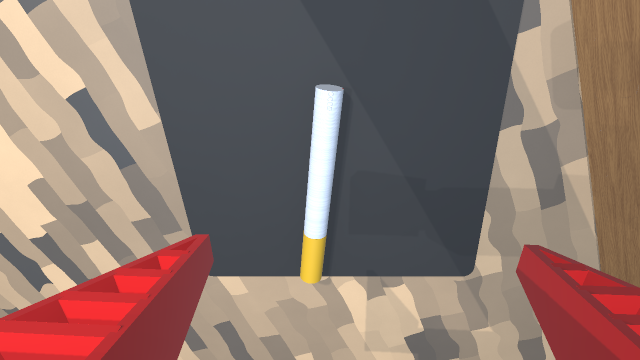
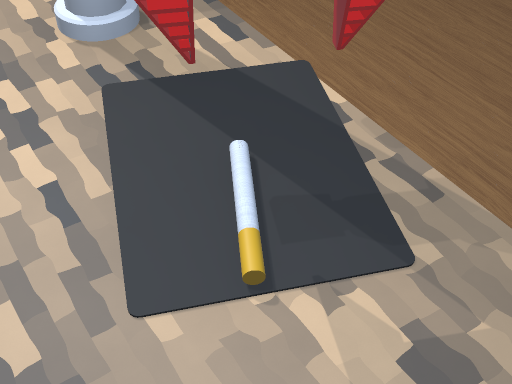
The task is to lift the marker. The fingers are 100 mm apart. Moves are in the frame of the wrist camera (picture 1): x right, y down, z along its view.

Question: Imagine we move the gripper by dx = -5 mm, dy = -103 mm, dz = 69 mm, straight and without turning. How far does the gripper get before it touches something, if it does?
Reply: All the way

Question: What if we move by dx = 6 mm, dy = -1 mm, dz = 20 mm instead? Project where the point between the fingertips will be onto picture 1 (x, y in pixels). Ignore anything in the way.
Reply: (370, 239)

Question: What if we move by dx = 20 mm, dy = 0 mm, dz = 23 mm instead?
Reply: (405, 240)
